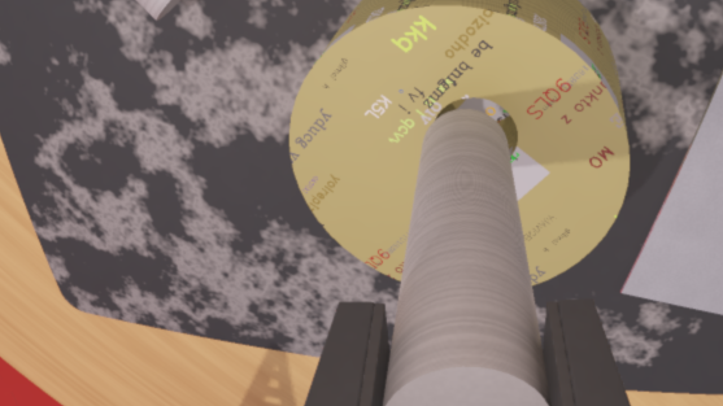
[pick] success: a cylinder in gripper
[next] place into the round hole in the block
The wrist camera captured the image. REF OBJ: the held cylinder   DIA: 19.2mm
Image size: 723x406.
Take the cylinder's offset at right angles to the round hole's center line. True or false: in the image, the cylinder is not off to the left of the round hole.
False
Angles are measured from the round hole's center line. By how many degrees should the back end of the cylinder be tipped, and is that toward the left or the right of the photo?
4.8°, toward the left.
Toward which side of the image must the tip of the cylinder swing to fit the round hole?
Right
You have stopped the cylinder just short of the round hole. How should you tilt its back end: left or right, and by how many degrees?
Left, 4.8°
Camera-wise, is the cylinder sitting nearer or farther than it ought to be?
nearer
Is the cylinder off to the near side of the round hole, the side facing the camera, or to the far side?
near
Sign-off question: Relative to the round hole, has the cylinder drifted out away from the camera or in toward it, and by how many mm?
In toward the camera, 1 mm
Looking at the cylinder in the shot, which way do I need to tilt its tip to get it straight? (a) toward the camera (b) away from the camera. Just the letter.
a
